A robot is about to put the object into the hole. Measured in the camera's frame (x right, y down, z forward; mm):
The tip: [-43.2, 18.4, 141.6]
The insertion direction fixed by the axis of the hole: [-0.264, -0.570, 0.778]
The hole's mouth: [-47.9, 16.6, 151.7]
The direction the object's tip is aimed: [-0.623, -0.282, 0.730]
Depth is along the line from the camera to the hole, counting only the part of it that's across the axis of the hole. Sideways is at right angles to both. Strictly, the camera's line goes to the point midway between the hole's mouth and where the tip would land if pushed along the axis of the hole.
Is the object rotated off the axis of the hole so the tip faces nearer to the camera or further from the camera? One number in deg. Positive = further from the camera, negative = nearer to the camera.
16
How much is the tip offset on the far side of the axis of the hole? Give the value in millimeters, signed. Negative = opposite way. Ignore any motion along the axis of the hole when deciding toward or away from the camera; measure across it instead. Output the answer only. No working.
-4.7
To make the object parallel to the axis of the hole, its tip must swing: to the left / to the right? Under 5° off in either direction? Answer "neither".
right
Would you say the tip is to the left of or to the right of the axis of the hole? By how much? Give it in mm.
right, 1.4 mm
